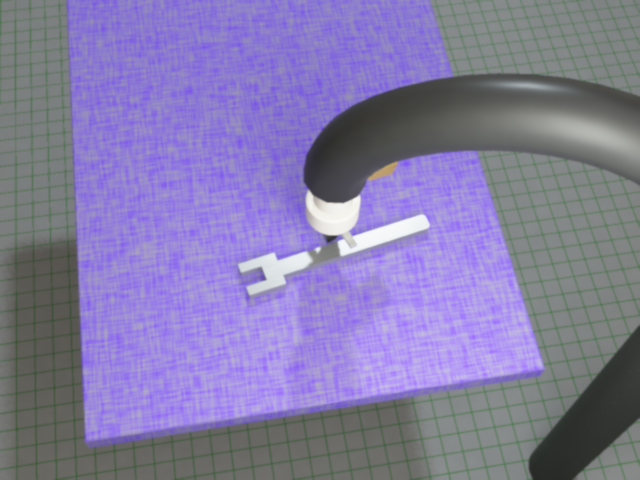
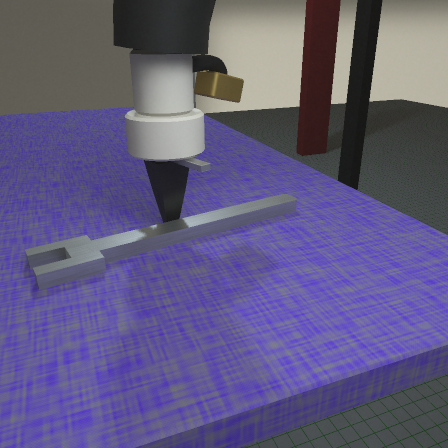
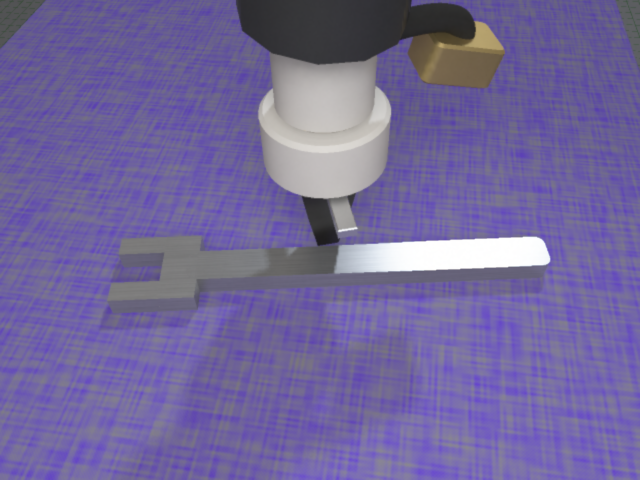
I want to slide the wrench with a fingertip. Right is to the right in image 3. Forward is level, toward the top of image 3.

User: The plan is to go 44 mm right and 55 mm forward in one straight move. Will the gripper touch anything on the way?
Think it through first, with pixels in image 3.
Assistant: Path of the gripper's tip: (327, 241) to (387, 183)
Height above the table: 6 mm to 6 mm
Nothing is in the way.
Answer: No.
